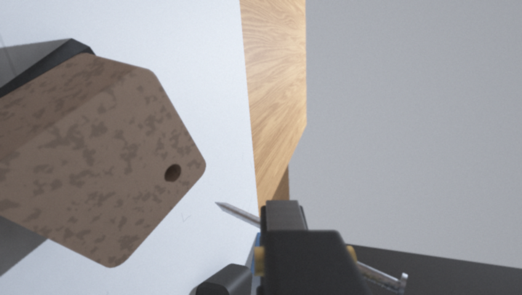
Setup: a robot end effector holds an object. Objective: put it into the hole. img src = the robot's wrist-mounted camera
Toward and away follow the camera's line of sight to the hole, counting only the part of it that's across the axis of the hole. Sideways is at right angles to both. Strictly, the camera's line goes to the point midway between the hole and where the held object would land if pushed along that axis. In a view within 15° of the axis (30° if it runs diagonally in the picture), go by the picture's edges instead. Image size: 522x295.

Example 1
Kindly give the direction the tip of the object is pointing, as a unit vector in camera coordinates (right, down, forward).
[-0.82, -0.22, 0.53]

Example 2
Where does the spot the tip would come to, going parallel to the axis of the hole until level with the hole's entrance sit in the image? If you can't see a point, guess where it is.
[214, 202]

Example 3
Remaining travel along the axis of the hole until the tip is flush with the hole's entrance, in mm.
0 mm

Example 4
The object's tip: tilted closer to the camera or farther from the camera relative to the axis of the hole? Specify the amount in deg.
3 degrees farther

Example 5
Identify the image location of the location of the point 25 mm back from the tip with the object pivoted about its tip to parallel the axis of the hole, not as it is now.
[272, 235]

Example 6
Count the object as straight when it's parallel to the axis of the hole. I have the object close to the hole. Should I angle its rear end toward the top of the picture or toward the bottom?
Bottom

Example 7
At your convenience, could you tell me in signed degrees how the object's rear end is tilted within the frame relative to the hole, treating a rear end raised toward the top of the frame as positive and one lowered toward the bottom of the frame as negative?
+4°

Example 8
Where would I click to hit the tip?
[215, 202]

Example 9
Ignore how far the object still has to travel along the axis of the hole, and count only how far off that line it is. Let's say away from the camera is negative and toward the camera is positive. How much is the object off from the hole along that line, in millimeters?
-26 mm

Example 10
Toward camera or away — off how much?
26 mm away from the camera.

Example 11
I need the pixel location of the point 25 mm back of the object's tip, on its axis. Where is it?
[273, 229]

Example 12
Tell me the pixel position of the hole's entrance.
[173, 173]

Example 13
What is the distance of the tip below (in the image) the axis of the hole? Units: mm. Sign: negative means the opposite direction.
1

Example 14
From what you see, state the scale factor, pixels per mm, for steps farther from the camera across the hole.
2.6

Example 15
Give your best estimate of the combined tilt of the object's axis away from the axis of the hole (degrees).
5
